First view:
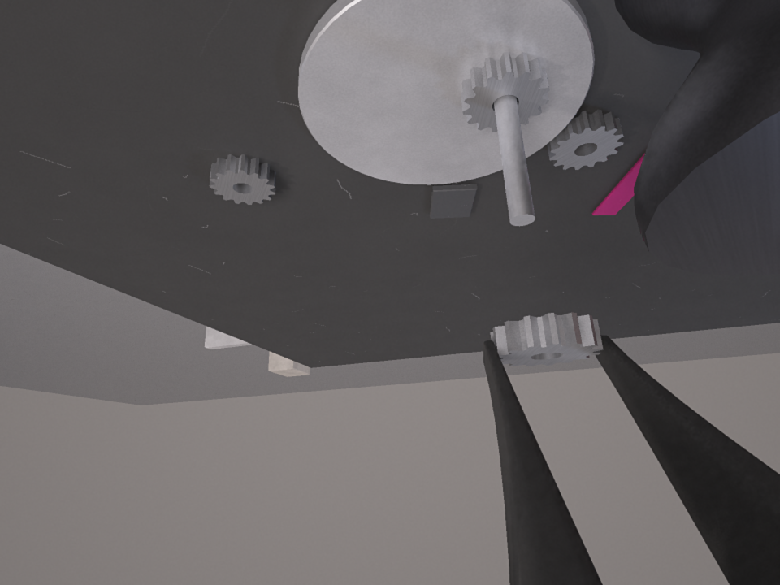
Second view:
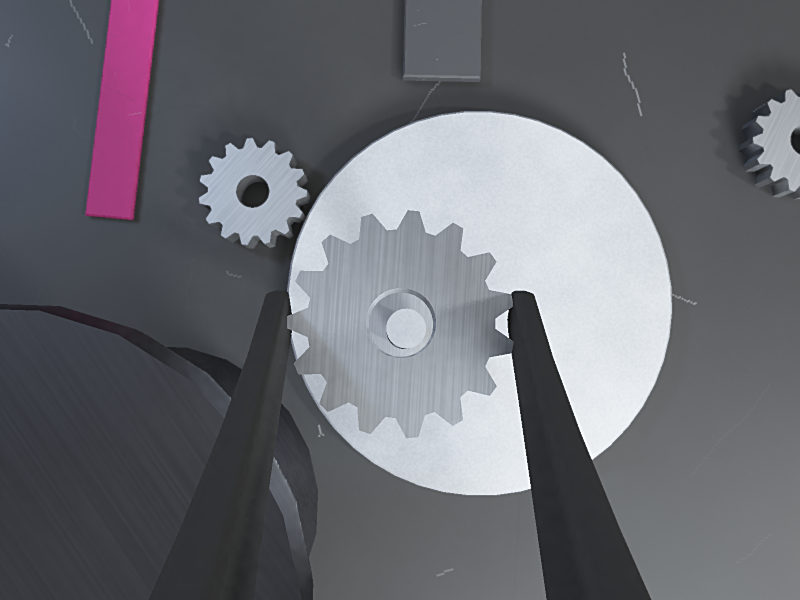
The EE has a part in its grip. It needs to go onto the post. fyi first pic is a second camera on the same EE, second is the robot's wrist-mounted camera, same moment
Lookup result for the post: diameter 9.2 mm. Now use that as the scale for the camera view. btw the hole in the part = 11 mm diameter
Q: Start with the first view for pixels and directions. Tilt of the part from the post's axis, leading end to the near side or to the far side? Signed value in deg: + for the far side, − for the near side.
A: 0
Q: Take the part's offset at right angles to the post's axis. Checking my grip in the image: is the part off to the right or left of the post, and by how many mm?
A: Right, 1.4 mm
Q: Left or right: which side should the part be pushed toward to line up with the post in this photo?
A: left
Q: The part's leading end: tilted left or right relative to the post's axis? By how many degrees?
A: 0 degrees
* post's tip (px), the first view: [522, 220]
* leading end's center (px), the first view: [542, 328]
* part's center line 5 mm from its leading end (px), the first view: [544, 342]
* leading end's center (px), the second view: [400, 324]
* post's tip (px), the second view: [406, 328]
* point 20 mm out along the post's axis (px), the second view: [407, 326]
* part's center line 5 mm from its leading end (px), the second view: [401, 323]
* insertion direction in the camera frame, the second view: [0.00, 0.06, 1.00]
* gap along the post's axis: 42.3 mm
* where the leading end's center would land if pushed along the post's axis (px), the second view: [400, 328]
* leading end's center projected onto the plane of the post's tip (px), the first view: [526, 220]
